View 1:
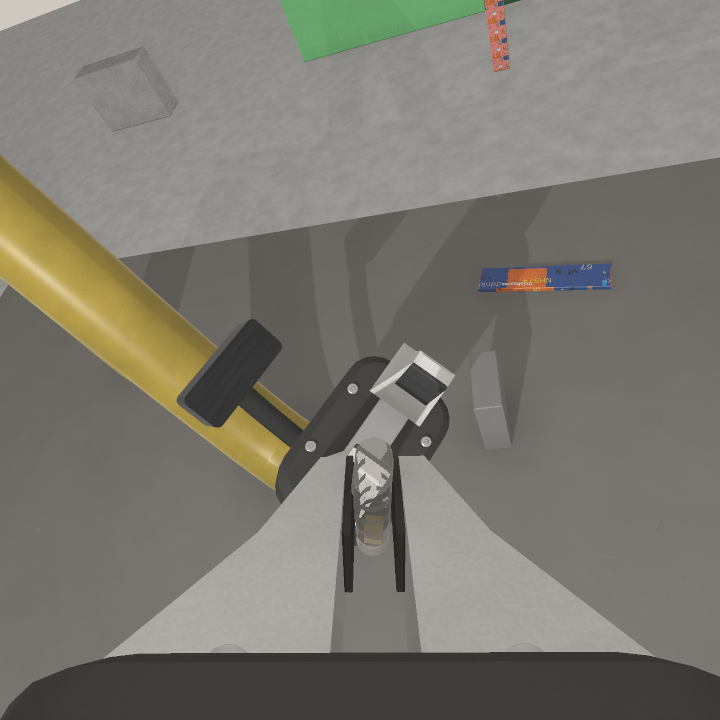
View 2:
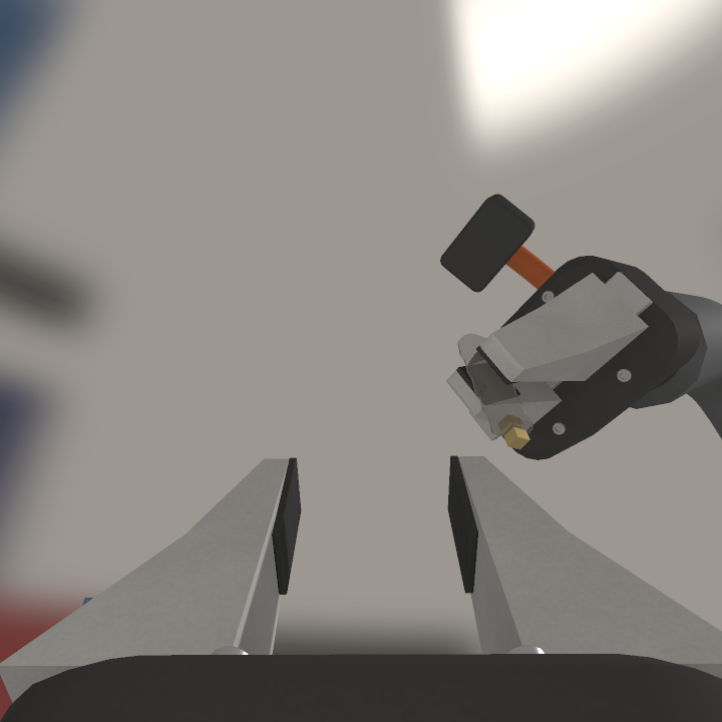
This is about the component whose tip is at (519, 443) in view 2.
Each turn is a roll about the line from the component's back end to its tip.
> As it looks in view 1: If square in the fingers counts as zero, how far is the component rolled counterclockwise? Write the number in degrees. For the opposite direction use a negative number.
-6

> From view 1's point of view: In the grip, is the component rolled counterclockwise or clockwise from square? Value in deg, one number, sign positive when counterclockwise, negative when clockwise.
-6

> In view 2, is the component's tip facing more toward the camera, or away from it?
toward
